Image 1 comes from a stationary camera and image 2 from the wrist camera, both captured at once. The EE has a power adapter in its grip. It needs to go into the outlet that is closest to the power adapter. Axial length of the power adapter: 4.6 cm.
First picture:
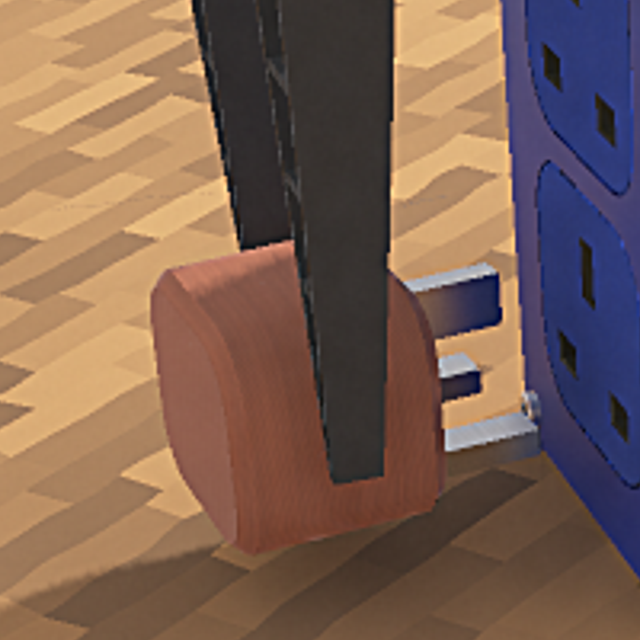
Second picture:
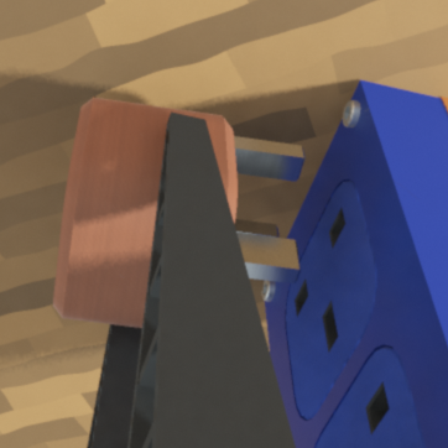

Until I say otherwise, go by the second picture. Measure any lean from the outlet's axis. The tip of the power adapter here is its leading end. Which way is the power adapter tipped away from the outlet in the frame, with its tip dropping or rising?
rising
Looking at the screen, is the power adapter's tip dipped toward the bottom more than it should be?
No
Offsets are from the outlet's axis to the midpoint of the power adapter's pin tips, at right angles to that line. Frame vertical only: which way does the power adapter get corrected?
Toward the bottom
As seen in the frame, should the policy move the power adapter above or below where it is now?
Below
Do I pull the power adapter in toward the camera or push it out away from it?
Push it out away from the camera, 3.4 mm.
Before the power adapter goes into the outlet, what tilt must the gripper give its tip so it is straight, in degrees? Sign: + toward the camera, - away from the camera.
-3°
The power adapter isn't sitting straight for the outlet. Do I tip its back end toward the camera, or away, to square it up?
Toward
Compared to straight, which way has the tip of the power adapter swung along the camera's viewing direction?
Toward the camera
